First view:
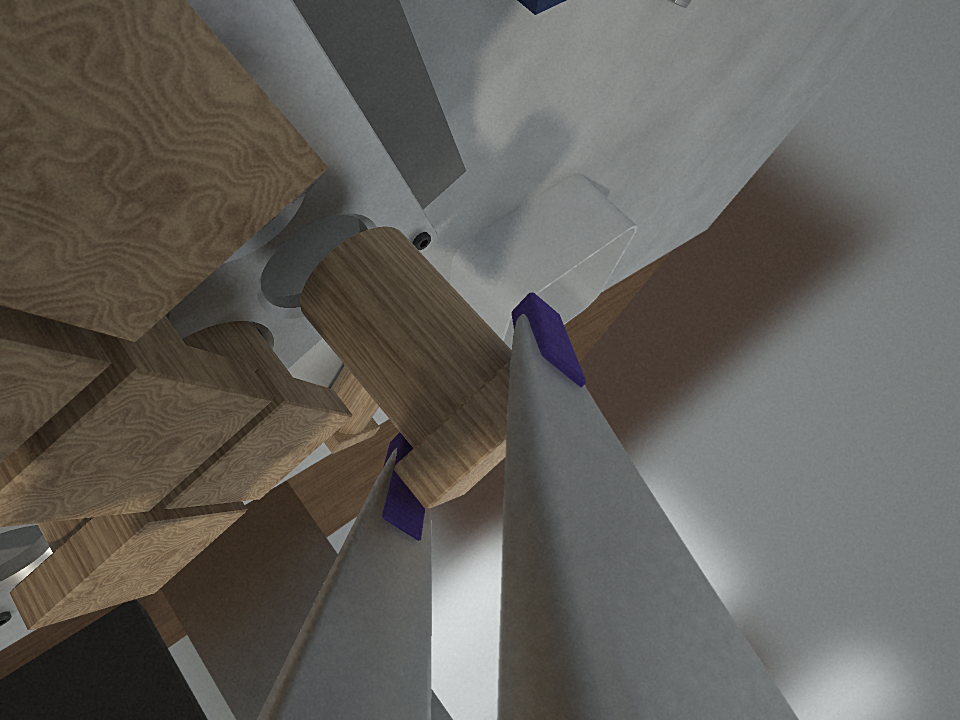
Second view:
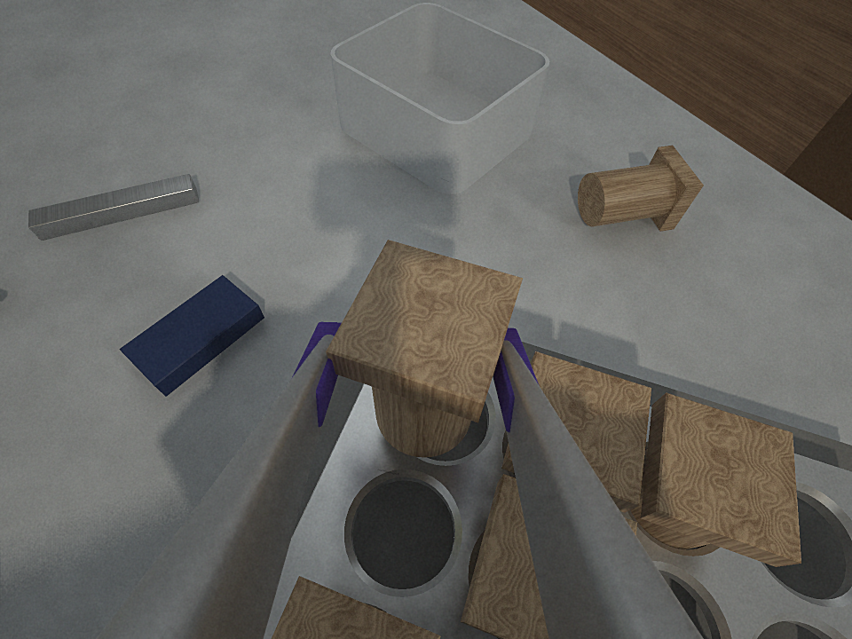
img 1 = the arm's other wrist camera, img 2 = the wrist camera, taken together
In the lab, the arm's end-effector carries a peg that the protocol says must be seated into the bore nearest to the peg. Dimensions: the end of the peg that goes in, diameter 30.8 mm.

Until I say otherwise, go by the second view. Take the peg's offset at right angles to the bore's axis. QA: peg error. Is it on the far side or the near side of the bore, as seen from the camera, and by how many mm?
Near side, 4.2 mm

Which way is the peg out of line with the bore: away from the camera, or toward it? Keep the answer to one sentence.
It is out of line toward the camera.

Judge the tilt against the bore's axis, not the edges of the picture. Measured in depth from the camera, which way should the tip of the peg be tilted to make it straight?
Away from the camera

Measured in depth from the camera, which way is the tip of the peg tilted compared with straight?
Toward the camera

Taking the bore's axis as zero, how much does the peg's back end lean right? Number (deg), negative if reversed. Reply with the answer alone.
0

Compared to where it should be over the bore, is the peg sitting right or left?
left

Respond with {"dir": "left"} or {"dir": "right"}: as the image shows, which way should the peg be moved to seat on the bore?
{"dir": "right"}
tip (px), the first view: x=356, y=276
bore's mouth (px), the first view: x=322, y=269
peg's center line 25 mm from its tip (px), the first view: x=421, y=350
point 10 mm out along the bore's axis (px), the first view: x=344, y=295
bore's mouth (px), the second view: x=444, y=413
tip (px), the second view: x=423, y=409
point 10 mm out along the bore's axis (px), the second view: x=446, y=402
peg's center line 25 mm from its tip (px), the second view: x=426, y=373
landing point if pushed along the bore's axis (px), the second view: x=422, y=422
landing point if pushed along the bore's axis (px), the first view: x=329, y=245

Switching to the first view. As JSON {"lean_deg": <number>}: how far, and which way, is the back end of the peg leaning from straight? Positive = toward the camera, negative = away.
{"lean_deg": -2}

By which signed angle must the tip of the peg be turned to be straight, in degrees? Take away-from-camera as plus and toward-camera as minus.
+2°
